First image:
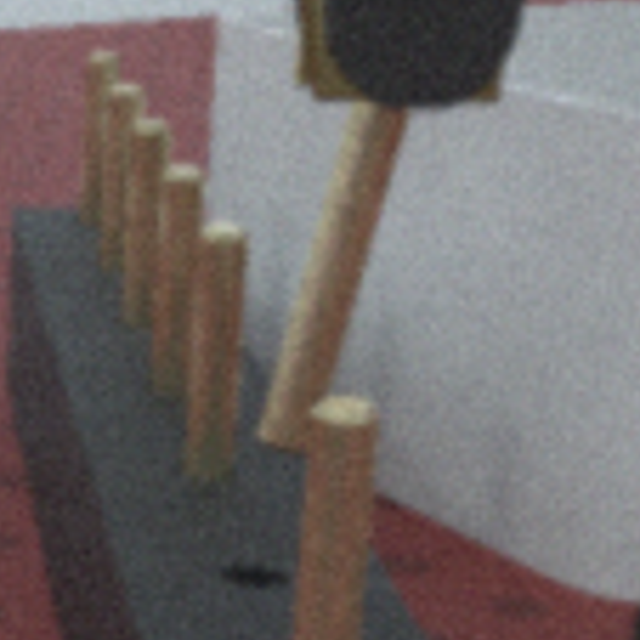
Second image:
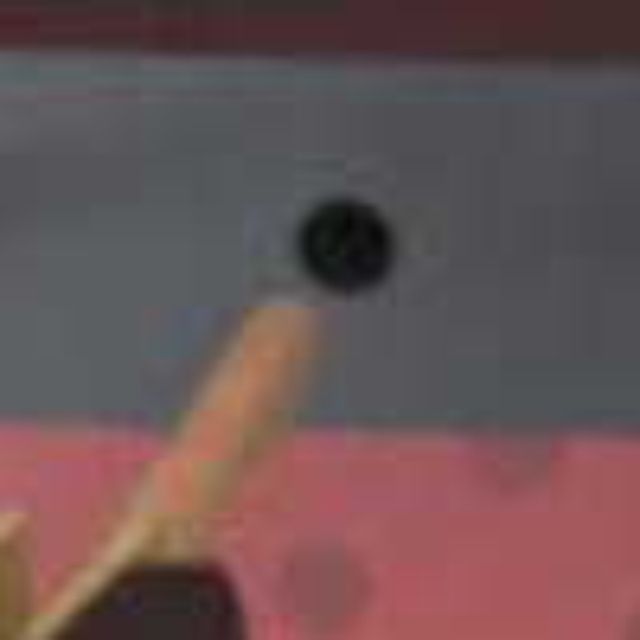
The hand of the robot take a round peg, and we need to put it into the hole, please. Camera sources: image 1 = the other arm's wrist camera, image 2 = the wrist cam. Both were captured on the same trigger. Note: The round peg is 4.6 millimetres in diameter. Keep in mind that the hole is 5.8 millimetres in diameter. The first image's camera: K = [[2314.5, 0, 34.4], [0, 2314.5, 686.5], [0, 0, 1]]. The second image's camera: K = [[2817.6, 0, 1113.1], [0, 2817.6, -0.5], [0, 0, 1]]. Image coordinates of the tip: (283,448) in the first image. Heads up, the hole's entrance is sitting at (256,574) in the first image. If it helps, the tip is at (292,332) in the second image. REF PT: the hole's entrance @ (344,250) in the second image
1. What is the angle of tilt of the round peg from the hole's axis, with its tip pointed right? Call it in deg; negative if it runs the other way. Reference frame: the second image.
2
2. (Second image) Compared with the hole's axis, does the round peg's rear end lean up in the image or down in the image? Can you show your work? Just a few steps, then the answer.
Tip at (292,332)
10 mm back along its center line: (233,427)
If it were straight, that would be at (236,393)
The difference has a component of 35.1 px down in the image
At about 18.7 px/mm, that's 35.1 / 18.7 = 1.9 mm
Its rear end leans asin(1.9 / 10) = 11° that way, so its tip points up in the image
Answer: Down
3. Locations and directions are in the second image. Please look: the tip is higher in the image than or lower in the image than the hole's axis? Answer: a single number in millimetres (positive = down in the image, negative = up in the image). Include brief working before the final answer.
Tip at (292,332), hole at (344,250)
Gap along the axis ≈ 10.8 mm
Pushed straight in, it lands at (345,274)
Its miss has a component of 24.2 px down in the image
Scale that way ≈ 16.58 px/mm
Offset = 24.2 / 16.58 = 1.5 mm
Answer: 1.5
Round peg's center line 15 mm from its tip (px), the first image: (334,270)
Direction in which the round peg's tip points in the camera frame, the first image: [-0.23, 0.89, 0.39]
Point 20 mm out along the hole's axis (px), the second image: (239,361)
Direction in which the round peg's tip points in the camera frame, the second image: [0.03, -0.38, 0.93]
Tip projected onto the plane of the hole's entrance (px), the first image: (273,574)
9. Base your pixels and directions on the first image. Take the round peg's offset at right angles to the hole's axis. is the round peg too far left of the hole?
no
